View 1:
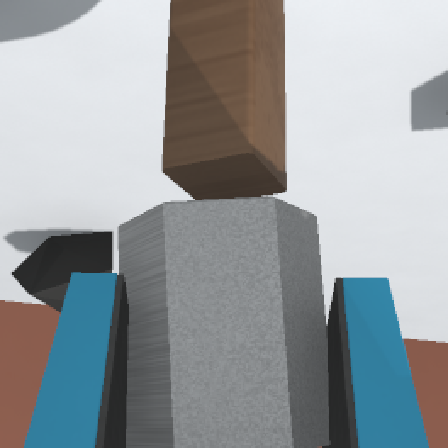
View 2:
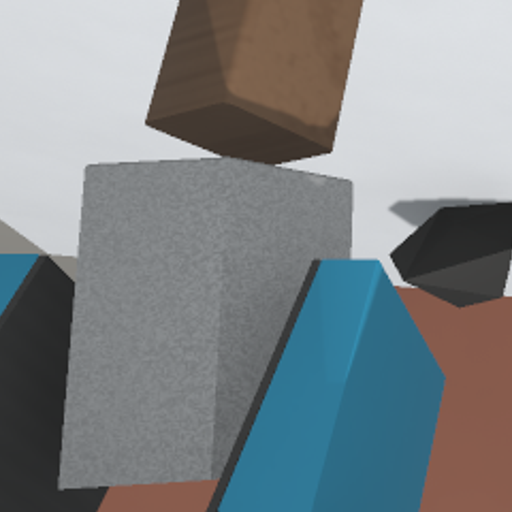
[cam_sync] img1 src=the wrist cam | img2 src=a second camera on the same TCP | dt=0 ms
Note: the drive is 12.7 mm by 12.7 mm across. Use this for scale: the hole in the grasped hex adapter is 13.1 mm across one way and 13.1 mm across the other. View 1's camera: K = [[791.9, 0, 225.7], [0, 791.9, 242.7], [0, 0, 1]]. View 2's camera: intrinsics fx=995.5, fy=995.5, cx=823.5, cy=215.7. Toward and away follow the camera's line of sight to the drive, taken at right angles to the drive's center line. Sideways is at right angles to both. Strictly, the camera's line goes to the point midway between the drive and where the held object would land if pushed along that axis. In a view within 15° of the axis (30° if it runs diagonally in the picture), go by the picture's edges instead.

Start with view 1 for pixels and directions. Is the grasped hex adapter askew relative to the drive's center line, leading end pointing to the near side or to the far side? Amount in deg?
Near side, 9 deg
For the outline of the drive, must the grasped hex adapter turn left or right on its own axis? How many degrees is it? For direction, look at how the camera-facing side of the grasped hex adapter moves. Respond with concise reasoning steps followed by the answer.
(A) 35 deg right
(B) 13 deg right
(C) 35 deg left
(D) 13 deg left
Across its leading end, its midline runs from (138, 213) to (287, 224)
Matched to the drive, that would run from (177, 202) to (250, 233)
So it's rolled about 35° left
So: A
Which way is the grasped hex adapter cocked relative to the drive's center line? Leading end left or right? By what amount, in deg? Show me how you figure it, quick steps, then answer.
Leading end at (217, 219)
20 mm back along its center line: (226, 377)
If it were straight, that would be at (214, 374)
The difference has a component of 12.9 px right
At about 8.21 px/mm, that's 12.9 / 8.21 = 1.6 mm
Its tail end leans asin(1.6 / 20) = 5° that way, so its leading end points left
So: Left, 5 deg
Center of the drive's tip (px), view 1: (225, 181)
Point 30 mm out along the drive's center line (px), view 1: (221, 415)
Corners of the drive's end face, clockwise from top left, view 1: (158, 169), (252, 151), (288, 192), (202, 206)
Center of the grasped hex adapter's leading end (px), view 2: (226, 186)
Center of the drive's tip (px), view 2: (241, 138)
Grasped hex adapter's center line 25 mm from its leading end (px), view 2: (212, 436)
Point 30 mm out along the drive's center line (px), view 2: (169, 432)
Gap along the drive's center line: 5.0 mm
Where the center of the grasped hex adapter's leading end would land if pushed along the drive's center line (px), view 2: (237, 141)
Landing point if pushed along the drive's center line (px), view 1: (218, 184)
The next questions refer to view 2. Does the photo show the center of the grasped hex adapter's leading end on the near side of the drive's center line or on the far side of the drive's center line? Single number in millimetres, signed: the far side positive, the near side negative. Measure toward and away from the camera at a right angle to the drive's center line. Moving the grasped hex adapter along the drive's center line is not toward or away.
1.3
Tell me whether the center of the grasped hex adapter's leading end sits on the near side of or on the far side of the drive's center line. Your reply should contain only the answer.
Far side
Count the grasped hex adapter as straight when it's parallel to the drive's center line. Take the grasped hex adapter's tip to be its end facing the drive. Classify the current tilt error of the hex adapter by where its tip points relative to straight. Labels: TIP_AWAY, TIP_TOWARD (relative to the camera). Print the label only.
TIP_TOWARD
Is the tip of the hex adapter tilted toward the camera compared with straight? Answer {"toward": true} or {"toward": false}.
{"toward": true}
